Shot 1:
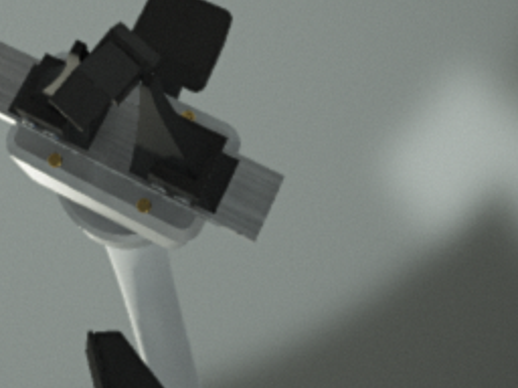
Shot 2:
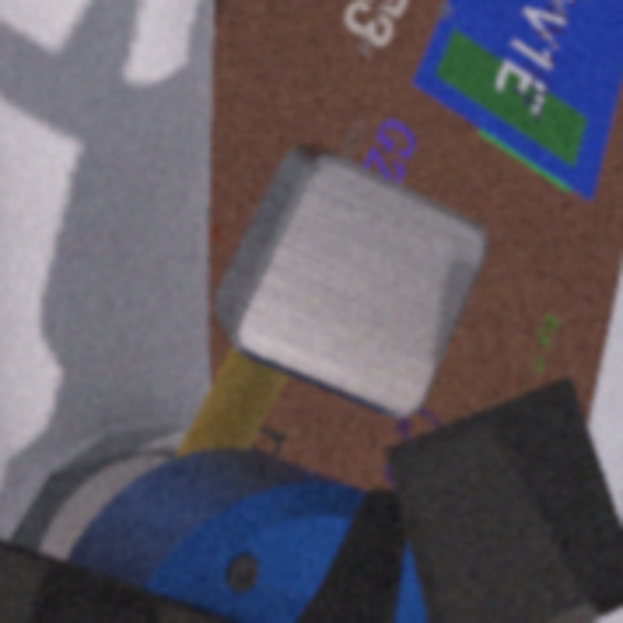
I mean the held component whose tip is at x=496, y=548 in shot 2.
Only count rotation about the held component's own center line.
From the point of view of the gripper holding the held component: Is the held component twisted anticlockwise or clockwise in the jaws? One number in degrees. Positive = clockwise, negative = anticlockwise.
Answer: -19.6
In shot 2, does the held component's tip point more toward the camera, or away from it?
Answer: Away
